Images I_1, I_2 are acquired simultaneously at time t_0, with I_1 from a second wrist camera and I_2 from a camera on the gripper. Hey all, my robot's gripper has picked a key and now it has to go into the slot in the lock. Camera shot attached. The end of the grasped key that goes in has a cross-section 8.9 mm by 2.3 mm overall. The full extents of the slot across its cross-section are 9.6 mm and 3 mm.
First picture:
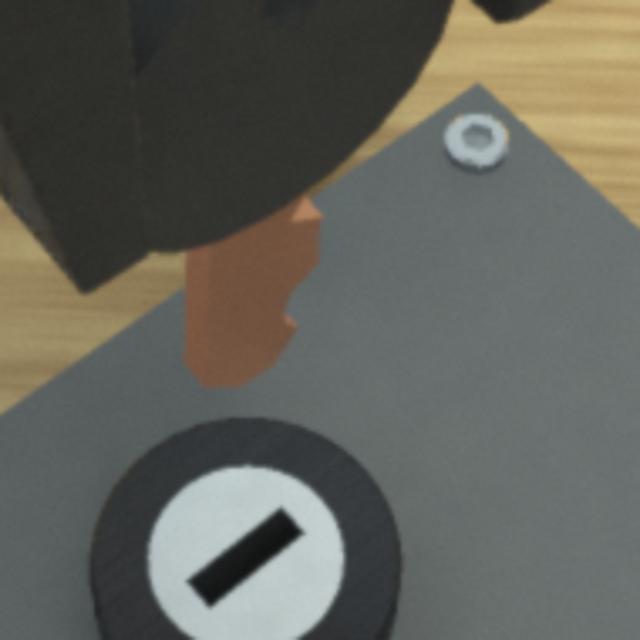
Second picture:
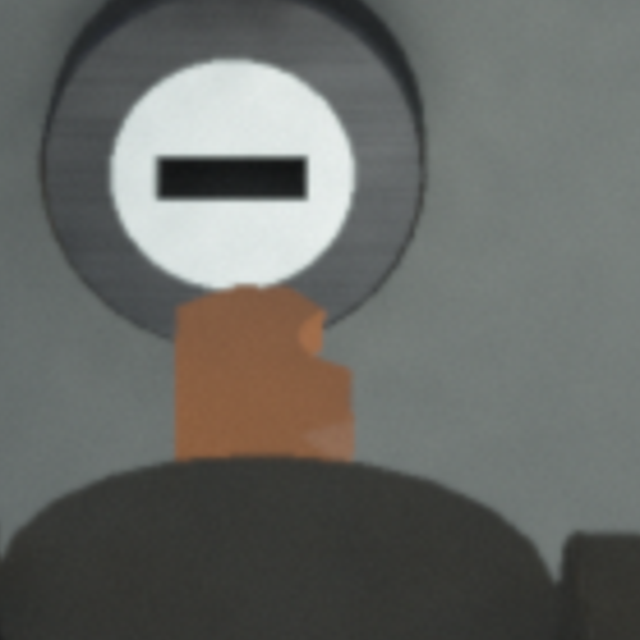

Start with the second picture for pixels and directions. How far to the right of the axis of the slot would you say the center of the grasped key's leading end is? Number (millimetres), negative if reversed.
+2

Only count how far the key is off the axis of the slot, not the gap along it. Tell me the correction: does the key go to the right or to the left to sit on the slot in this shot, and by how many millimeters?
To the left, 2 millimeters

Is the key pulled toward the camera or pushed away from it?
pulled

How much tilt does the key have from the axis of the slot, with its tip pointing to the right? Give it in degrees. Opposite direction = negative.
-2.7

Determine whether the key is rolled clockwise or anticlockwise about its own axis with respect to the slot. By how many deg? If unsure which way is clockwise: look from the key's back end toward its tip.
2.1° clockwise
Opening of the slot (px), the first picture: x=246, y=557
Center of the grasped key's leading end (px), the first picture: x=247, y=363
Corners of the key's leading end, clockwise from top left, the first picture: x=221, y=361, x=253, y=341, x=273, y=365, x=241, y=386
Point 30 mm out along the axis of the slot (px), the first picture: x=245, y=373
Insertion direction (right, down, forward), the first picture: [-0.03, 0.58, 0.81]
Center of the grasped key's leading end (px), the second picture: x=259, y=304
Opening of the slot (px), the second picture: x=231, y=177
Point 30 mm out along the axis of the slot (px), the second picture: x=211, y=398
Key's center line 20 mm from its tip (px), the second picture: x=268, y=485
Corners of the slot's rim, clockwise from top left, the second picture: x=154, y=155, x=309, y=154, x=309, y=200, x=155, y=200
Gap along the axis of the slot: 24 mm
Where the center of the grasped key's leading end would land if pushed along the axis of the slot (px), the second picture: x=270, y=135
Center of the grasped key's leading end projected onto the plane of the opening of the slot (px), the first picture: x=247, y=512

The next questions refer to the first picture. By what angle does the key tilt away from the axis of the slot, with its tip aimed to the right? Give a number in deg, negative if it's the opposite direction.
-2.1

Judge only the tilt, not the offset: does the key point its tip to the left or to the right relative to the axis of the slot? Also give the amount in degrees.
2.1° left
